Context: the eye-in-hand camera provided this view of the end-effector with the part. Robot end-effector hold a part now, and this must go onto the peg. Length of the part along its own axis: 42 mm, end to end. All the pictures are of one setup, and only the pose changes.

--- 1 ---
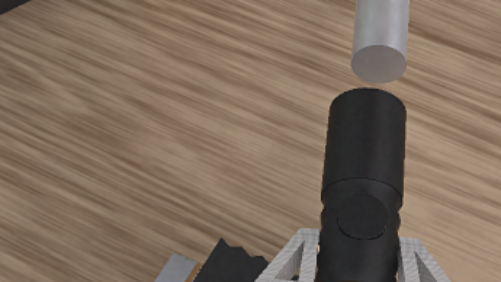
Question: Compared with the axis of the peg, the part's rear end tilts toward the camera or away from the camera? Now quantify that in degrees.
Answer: 0°

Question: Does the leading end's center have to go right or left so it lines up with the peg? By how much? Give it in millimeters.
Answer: Right, 1.6 mm
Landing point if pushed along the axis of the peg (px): (370, 69)

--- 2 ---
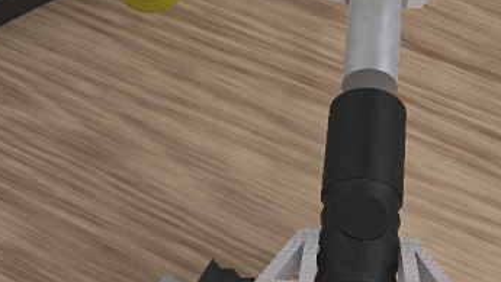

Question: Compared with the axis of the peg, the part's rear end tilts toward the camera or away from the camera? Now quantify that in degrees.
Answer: 0°

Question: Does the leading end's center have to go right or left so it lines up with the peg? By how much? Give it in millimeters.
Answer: 0.0 mm
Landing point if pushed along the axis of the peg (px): (369, 87)

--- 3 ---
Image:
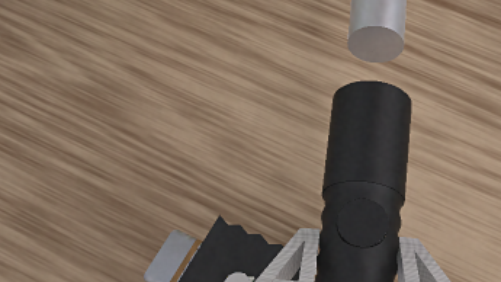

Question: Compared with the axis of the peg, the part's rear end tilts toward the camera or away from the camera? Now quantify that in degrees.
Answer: Away, 3°

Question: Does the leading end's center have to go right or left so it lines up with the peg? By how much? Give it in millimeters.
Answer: Left, 0.2 mm
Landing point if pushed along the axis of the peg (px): (376, 43)

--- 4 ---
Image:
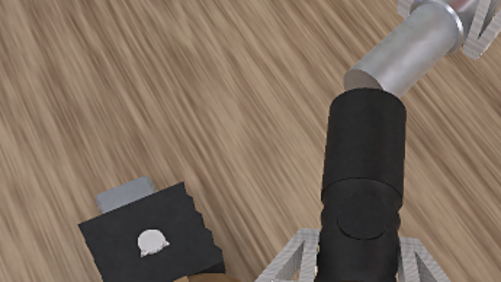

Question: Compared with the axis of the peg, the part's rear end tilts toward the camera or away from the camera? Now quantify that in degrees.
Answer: Toward, 13°

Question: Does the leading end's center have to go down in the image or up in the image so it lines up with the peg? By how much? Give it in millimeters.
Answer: Up, 3.2 mm
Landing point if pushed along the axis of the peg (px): (380, 99)

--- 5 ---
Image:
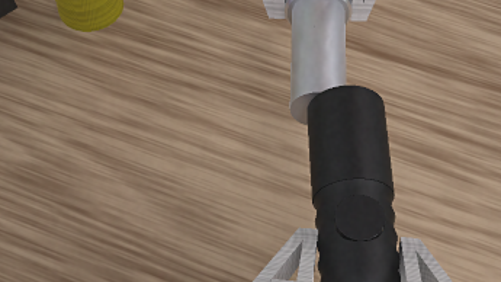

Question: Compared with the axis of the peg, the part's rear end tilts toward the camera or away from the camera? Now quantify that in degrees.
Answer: 0°

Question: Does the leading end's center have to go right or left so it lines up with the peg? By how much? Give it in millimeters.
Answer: Left, 5.6 mm
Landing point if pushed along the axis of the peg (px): (345, 106)

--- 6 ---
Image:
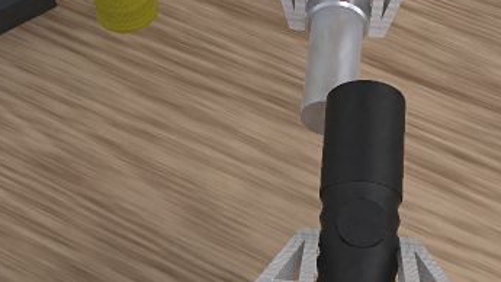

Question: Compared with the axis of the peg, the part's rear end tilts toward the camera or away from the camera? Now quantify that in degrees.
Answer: Away, 8°

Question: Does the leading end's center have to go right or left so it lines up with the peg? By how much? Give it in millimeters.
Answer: Left, 7.6 mm
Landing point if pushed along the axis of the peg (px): (366, 94)

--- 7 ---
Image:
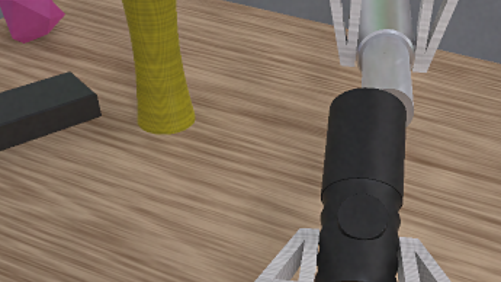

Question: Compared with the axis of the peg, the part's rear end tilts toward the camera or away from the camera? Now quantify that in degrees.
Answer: Away, 21°

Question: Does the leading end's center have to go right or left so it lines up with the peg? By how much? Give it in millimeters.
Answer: Right, 4.3 mm
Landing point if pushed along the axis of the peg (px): (367, 84)

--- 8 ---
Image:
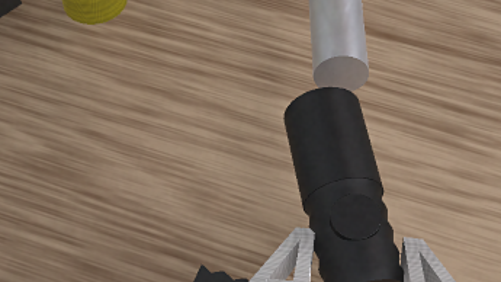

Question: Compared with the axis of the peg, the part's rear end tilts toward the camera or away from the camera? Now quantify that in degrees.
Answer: Away, 1°

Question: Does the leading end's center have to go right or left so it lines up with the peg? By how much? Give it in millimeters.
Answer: Right, 4.7 mm
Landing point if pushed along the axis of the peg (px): (319, 76)
